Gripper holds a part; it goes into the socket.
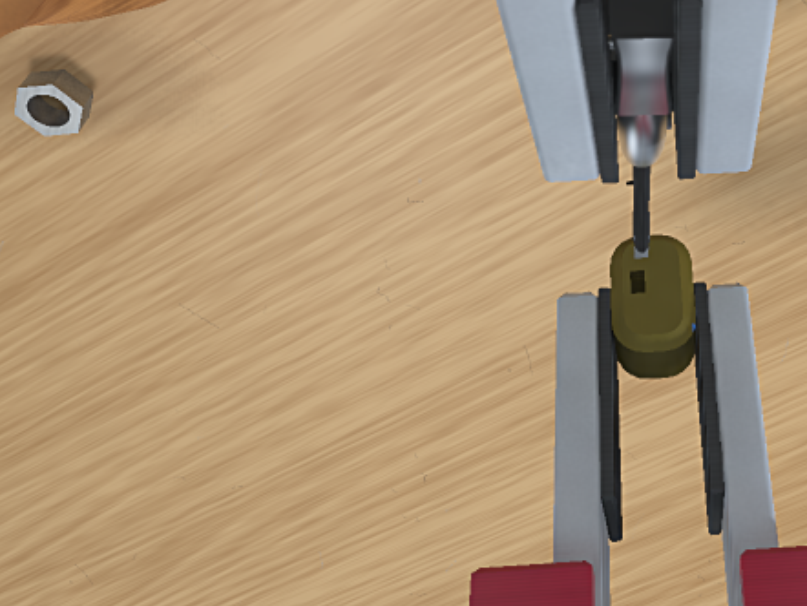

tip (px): (641, 247)
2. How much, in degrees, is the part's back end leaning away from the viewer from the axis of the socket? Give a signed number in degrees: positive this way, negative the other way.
1
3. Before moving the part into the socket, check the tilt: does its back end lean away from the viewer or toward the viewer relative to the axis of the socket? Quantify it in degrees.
away, 1°
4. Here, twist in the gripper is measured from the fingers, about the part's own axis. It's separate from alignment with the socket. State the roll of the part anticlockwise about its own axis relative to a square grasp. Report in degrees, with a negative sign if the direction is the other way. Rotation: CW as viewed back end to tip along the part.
0
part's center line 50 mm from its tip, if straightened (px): (627, 64)
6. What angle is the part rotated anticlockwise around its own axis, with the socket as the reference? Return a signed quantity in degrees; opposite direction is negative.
0
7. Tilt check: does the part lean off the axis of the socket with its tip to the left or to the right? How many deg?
left, 2°
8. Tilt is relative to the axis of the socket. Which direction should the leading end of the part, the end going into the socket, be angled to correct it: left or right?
right
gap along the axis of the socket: 11 mm
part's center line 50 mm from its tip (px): (642, 57)
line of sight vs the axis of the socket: 25°
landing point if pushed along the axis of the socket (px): (643, 275)
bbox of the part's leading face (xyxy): [633, 236, 648, 258]
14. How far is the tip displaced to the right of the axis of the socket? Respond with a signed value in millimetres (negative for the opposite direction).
1
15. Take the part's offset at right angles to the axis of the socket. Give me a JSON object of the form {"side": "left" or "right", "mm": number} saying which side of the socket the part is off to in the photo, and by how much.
{"side": "right", "mm": 1}
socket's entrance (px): (637, 281)
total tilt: 3°
